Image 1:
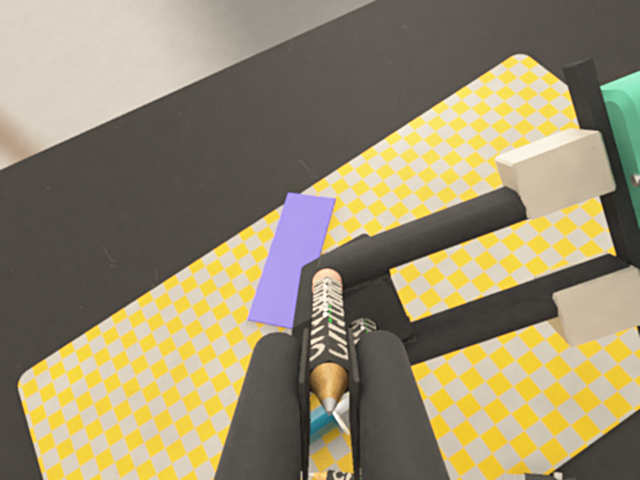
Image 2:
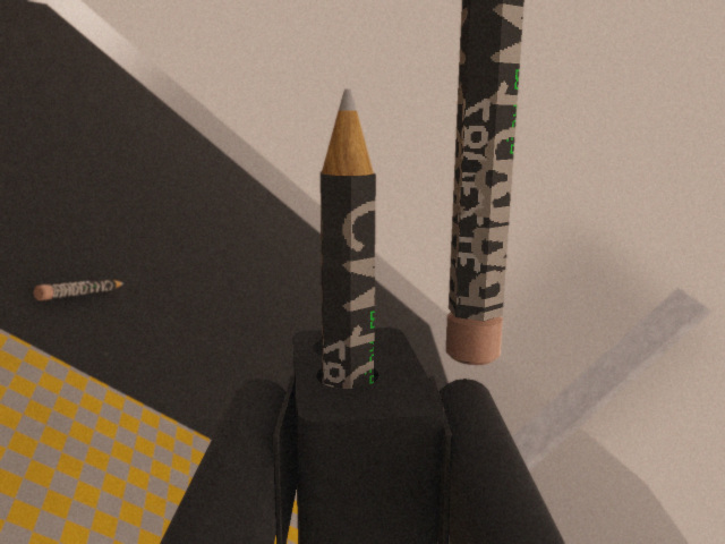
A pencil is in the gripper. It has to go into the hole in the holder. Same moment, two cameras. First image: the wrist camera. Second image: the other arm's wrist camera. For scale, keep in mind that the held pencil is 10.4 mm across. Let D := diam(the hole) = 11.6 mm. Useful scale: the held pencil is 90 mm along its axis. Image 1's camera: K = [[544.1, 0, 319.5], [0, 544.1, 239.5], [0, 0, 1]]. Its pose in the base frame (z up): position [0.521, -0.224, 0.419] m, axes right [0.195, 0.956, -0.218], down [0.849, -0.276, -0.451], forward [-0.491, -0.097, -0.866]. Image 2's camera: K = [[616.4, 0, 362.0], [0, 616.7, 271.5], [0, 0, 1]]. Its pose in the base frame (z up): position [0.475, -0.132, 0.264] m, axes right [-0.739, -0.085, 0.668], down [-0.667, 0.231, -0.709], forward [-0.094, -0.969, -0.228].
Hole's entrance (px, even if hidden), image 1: [331, 349]
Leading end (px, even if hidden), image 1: [327, 282]
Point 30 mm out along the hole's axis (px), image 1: [332, 387]
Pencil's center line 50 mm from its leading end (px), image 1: [328, 335]
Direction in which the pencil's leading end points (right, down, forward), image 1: [0.01, -0.22, 0.98]
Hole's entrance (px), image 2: [340, 347]
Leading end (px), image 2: [472, 356]
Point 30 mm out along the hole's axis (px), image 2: [339, 202]
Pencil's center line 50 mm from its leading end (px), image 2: [487, 86]
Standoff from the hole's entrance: 1.7 mm
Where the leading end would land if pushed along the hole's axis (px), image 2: [472, 364]
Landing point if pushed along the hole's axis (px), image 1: [327, 280]
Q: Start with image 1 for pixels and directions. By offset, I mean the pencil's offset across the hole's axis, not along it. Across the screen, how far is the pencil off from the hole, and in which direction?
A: 0.8 mm to the left
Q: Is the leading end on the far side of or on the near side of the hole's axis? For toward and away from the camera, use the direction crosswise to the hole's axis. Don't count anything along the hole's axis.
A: Near side
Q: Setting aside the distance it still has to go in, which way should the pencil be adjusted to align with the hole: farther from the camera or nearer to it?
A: Farther
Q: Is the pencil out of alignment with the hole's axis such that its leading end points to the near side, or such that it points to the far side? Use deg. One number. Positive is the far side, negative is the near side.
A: 0.0
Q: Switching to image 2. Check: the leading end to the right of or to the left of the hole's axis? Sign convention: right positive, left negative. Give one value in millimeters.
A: 26.4
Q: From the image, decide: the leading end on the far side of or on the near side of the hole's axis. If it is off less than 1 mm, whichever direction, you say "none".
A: Near side
